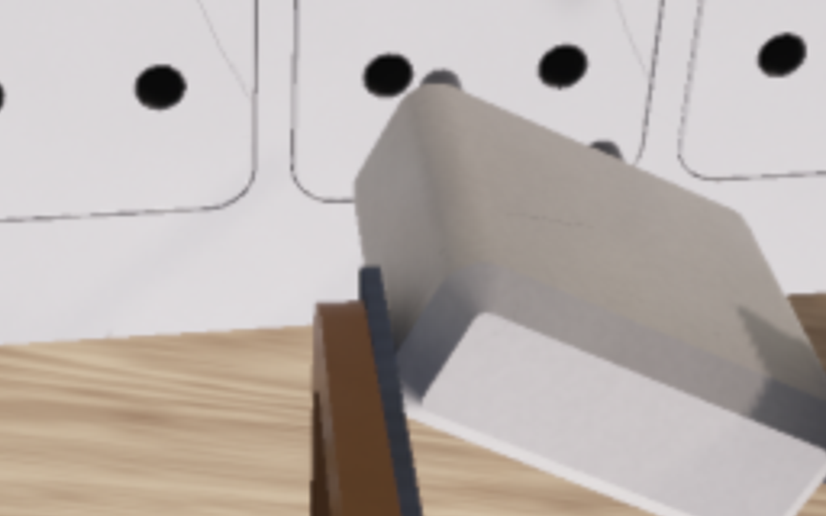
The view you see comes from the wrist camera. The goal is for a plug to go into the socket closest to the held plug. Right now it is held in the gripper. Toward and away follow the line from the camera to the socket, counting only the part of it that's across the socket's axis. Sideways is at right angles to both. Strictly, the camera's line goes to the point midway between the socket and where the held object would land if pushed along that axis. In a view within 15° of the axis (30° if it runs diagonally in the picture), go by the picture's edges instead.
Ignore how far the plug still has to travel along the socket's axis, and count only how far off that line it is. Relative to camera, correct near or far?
Near
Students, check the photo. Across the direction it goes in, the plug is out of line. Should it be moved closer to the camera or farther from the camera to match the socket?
Closer
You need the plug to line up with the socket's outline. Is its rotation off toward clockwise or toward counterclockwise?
It's off toward clockwise.
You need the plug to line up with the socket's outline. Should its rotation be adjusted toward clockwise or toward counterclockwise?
It should be adjusted toward counterclockwise.
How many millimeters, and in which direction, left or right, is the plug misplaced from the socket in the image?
2.0 mm, right
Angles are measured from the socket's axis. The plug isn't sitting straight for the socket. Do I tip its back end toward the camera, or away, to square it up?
Away
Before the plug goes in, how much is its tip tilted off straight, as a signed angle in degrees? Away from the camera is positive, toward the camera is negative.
+5°
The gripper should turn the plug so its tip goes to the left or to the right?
So the tip goes to the left.
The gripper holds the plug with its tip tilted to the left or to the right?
The tip is tilted to the right.
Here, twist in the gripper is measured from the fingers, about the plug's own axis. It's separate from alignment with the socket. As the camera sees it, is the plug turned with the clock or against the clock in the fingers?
with
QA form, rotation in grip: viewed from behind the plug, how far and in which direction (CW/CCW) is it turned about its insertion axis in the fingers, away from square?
26° CW
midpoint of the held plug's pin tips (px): (520, 121)
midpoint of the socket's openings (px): (475, 71)
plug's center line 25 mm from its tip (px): (564, 248)
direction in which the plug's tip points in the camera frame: [-0.02, -0.47, 0.88]
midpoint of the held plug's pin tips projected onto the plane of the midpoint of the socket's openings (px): (498, 73)
